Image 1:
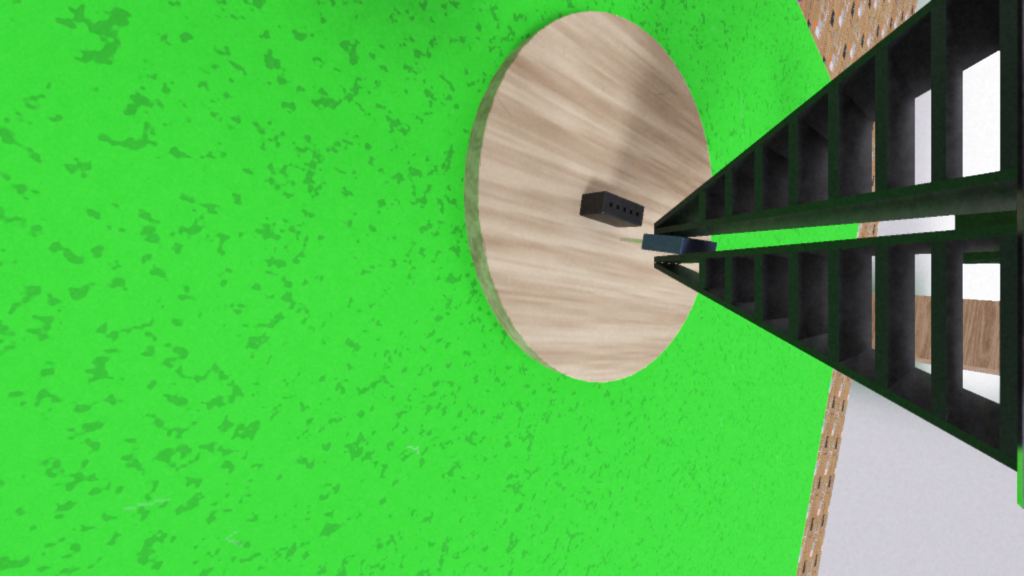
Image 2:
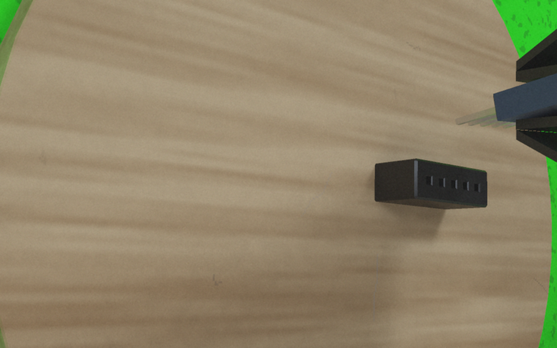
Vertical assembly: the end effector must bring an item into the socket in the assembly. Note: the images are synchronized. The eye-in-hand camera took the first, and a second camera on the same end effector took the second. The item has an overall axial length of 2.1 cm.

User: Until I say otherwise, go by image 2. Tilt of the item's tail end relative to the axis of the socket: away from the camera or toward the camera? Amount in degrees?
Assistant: away, 1 degree
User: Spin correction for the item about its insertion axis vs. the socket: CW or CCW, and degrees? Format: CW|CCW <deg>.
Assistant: CW 6
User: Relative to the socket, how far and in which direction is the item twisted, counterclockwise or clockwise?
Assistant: It's twisted 6° counterclockwise.
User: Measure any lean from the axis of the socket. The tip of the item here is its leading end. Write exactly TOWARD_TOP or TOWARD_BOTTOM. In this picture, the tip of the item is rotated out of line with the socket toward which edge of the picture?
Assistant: TOWARD_BOTTOM
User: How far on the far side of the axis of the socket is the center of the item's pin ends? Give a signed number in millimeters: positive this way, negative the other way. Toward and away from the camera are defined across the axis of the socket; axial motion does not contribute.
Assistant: 2.3
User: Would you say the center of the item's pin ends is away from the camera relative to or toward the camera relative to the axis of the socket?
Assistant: away
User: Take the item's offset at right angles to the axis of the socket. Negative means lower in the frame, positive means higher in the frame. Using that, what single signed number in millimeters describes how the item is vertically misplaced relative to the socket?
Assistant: +10.2 mm
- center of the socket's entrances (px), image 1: (625, 209)
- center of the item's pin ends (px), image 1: (635, 240)
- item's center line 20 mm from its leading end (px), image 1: (696, 247)
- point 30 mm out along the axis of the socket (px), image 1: (718, 200)
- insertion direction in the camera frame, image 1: [-0.61, -0.08, 0.79]
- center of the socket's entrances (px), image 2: (454, 183)
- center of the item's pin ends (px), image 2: (481, 123)
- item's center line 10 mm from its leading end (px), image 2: (531, 109)
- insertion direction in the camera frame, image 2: [-0.62, 0.08, 0.78]
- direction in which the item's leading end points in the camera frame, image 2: [-0.62, 0.19, 0.77]
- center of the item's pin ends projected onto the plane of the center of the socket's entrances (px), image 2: (455, 128)
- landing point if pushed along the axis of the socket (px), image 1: (620, 241)
